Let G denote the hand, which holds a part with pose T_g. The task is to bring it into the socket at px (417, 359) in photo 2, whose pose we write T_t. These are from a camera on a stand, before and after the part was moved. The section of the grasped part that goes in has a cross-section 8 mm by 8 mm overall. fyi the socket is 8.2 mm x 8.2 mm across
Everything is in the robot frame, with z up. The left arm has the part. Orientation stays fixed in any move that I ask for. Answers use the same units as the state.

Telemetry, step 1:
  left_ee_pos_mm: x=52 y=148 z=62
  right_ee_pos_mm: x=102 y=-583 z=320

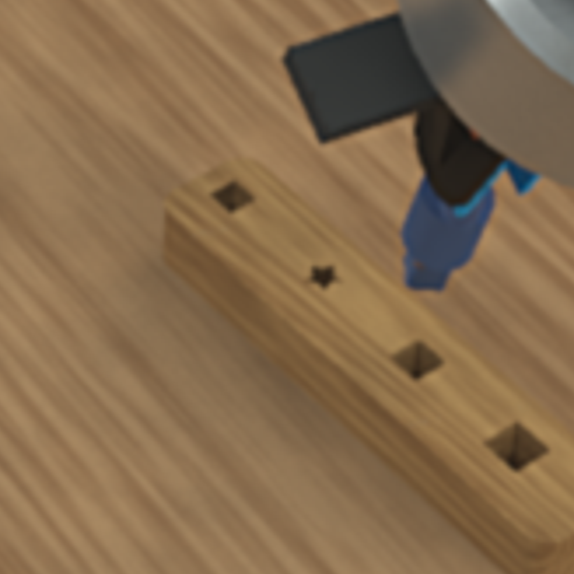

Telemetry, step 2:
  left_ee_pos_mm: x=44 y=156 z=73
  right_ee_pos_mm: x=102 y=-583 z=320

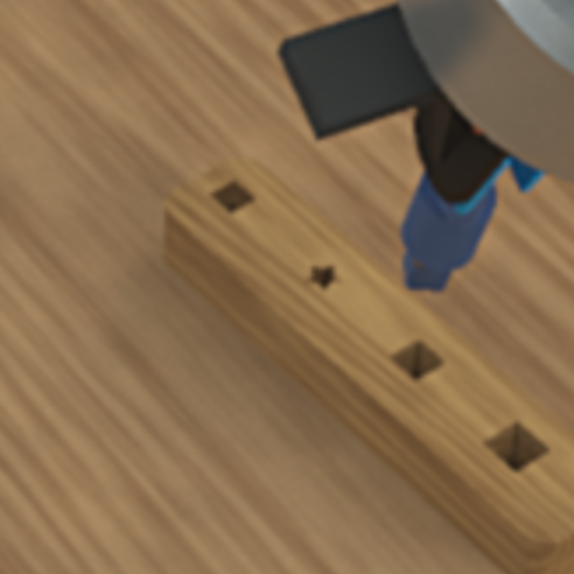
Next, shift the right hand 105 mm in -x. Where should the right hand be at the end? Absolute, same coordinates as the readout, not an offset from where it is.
x=-3 y=-583 z=320
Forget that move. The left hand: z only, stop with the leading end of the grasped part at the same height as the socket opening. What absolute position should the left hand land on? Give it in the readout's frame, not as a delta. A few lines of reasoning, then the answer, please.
Now at x=44 y=156 z=73
Move by x=0 y=0 z=-23
x: 44 + 0 = 44
y: 156 + 0 = 156
z: 73 - 23 = 50
Final answer: x=44 y=156 z=50
